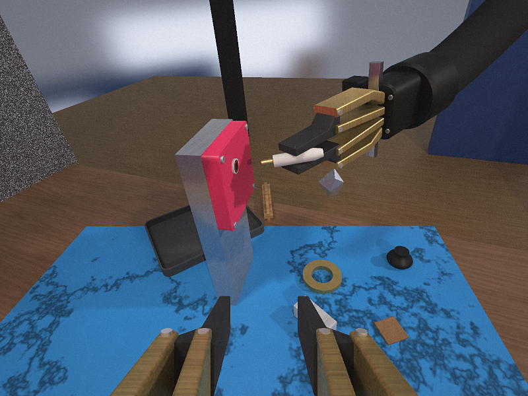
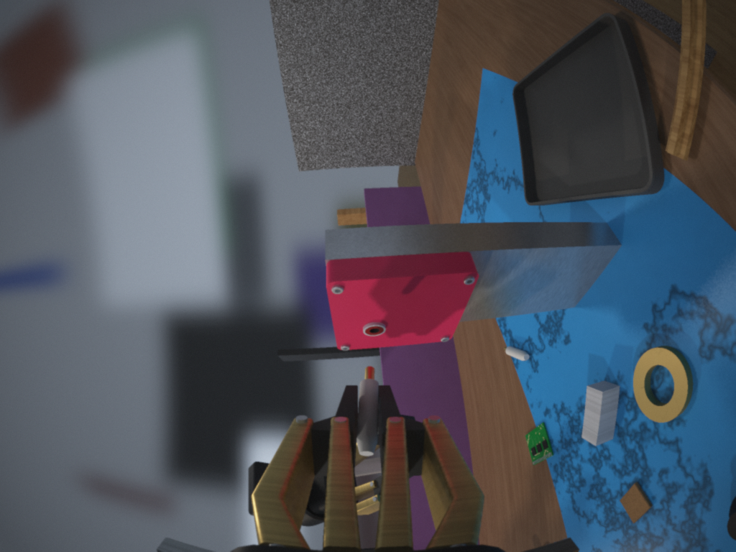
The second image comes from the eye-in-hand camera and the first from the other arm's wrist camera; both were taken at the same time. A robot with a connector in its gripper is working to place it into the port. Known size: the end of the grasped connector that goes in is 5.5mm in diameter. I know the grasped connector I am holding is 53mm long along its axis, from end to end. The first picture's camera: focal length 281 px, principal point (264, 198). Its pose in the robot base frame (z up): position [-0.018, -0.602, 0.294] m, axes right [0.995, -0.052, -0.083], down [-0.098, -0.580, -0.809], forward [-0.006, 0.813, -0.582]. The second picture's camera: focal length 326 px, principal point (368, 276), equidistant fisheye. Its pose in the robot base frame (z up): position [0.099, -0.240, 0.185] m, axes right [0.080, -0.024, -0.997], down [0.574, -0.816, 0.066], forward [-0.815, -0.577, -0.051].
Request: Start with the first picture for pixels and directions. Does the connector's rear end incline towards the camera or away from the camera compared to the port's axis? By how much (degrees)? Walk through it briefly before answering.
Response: If it were straight, the connector would be seen about 75° from end-on
It's seen about 84° from end-on
Its rear end leans 84 - 75 = 9° away from the camera, so its tip points towards the camera
Answer: away, 9°
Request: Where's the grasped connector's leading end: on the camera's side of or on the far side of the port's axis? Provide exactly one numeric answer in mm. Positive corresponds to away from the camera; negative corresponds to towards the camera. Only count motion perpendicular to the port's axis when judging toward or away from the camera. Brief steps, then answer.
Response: The first picture: tip at (261, 163), port at (236, 166)
The second picture: tip at (370, 367), port at (374, 330)
Let g be the gap along the axis, d the offset away from the first picture's camera, and s the offset downward in the first picture
s ≈ -3.3 mm
In the first picture it looks 20.9 mm out along the axis: 0.94 g + 0.34 d = 20.9
In the second picture it looks 21.3 mm out along the axis: 0.88 g - 0.39 d + 0.26 s = 21.3
Solving: g = 23.6 mm, d = -3.7 mm
Answer: -3.7
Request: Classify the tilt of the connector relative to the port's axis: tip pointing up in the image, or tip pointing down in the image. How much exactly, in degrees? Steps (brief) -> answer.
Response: Tip at (261, 163)
50 mm back along its center line: (319, 153)
If it were straight, that would be at (320, 166)
The difference has a component of 13.2 px up in the image
At about 1.23 px/mm, that's 13.2 / 1.23 = 10.7 mm
Its rear end leans asin(10.7 / 50) = 12° that way, so its tip points down in the image
Answer: down, 12°
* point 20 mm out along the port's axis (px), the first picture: (258, 167)
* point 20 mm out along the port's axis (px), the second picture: (377, 360)
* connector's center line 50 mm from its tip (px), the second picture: (366, 448)
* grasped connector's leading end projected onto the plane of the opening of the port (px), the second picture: (366, 332)
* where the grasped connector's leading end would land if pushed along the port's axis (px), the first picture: (235, 162)
